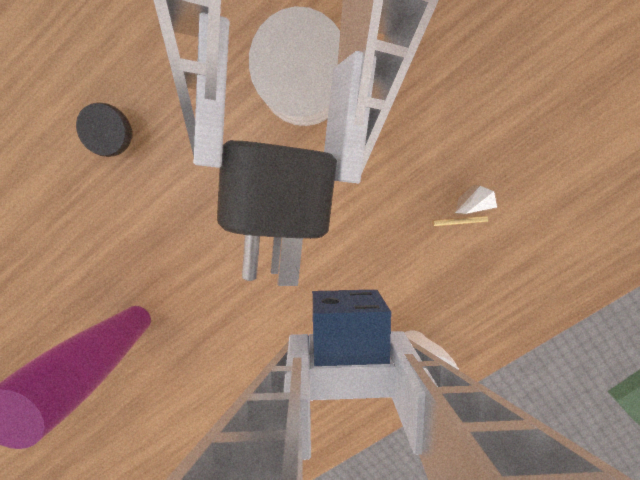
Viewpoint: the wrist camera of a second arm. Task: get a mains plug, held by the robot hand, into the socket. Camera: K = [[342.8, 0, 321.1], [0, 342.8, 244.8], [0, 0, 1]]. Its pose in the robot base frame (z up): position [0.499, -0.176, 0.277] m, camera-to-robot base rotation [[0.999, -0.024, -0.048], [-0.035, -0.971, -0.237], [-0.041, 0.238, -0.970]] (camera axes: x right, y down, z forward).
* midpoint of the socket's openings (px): (348, 300)
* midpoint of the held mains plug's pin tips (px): (267, 279)
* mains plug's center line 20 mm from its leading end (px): (272, 217)
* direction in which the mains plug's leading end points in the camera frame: [-0.11, 0.98, 0.19]
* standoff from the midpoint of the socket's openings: 8 mm
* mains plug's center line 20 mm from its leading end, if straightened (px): (265, 217)

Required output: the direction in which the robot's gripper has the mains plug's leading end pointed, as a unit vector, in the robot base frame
[-0.14, -0.99, 0.05]

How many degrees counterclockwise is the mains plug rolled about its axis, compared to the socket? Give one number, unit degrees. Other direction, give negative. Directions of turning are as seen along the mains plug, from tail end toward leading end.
+15.7

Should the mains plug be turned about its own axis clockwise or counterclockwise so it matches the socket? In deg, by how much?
15.7° clockwise

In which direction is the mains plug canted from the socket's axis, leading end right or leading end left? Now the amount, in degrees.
7.0° left

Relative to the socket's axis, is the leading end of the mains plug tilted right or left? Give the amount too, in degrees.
7.0° left

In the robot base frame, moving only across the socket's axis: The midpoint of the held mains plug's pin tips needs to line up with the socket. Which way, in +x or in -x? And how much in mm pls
26 mm +x

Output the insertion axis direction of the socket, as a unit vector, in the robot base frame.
[-0.02, -1.00, 0.05]

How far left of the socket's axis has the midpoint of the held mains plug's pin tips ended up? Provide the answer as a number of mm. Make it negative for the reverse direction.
+26

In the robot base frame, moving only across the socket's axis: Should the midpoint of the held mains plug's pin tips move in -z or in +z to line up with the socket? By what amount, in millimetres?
3 mm -z

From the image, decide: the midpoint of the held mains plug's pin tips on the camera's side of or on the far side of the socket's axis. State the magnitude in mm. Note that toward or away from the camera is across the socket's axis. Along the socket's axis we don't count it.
1 mm to the camera's side
